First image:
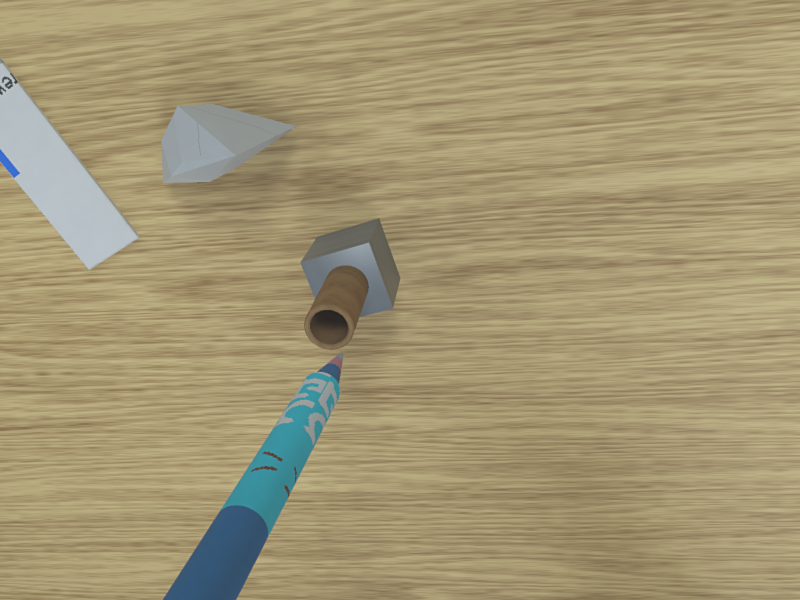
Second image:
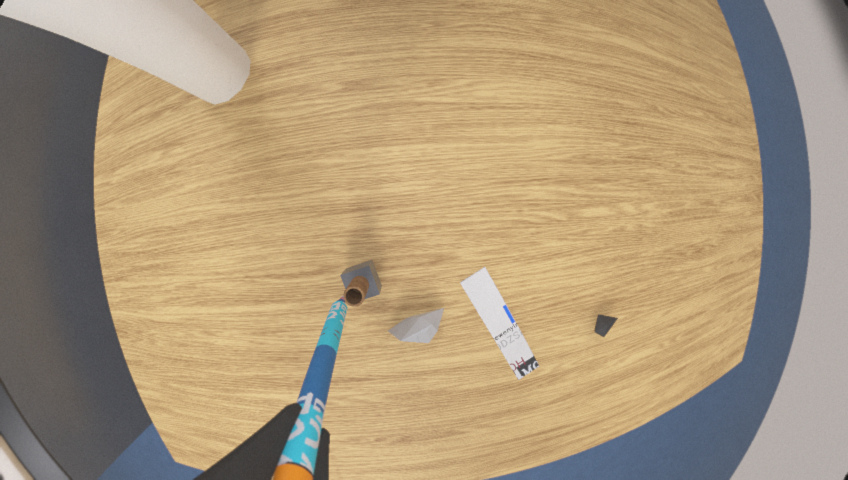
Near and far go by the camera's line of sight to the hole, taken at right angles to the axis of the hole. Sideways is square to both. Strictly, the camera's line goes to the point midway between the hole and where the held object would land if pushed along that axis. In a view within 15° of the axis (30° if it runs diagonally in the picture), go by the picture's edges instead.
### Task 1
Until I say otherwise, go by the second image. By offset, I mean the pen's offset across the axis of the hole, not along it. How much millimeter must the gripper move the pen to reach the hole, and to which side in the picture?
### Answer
6 mm to the right
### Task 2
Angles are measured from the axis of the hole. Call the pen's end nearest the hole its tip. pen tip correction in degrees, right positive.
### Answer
5
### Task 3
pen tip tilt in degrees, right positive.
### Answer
-5
